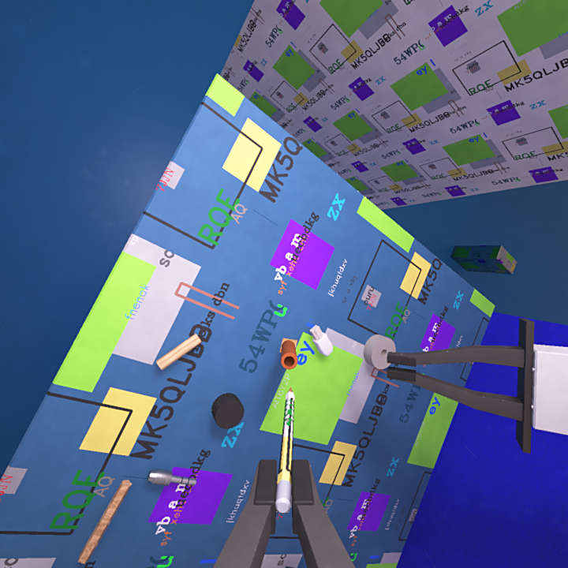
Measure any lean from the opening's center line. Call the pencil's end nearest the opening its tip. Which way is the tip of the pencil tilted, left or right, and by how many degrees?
Right, 3 degrees
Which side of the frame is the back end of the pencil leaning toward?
Left
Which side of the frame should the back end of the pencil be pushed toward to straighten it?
Right
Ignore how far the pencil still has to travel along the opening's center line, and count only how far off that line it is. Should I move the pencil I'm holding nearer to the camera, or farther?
I should move it nearer.
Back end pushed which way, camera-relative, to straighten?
Toward the camera.
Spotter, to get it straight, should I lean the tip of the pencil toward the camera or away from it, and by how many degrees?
Away from the camera, 4°
